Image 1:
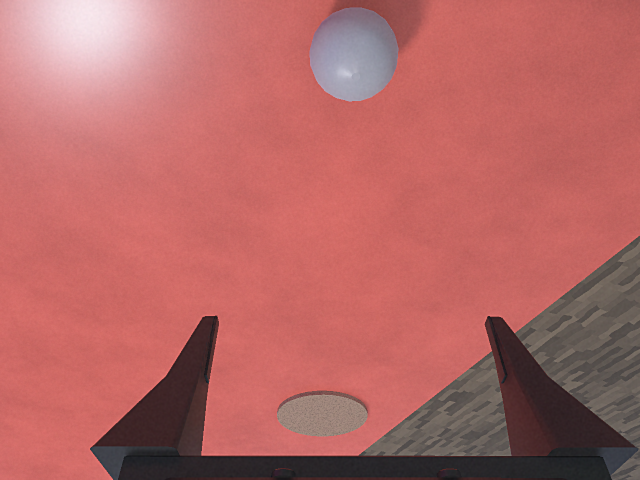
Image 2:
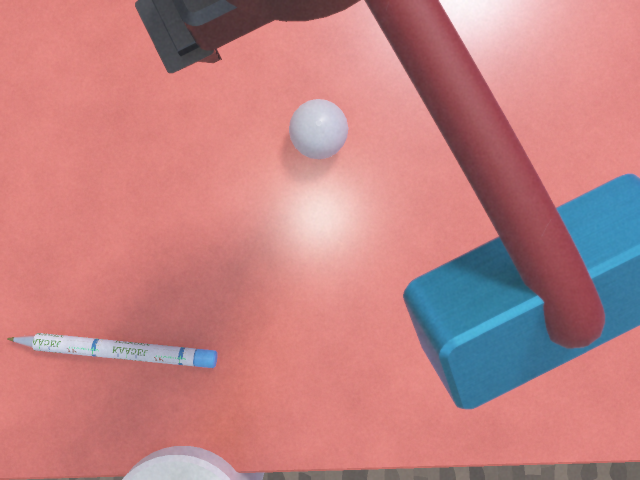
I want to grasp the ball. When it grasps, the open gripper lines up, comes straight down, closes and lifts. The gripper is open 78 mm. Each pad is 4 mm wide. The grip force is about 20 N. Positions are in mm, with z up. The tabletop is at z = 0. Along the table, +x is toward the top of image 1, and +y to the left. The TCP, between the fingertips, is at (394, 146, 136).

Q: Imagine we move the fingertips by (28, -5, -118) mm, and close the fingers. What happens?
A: It's held firmly, and lifts cleanly.
